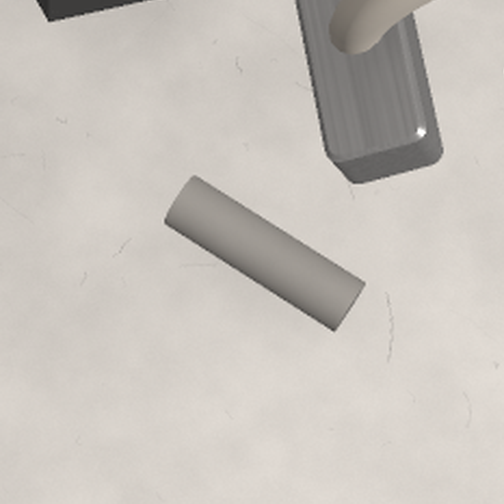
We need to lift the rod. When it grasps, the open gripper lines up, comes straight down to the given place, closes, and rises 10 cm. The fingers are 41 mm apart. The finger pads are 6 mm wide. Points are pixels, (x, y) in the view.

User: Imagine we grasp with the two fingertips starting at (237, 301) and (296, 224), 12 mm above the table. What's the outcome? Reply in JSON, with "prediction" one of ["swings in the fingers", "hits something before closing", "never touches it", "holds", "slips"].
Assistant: {"prediction": "holds"}
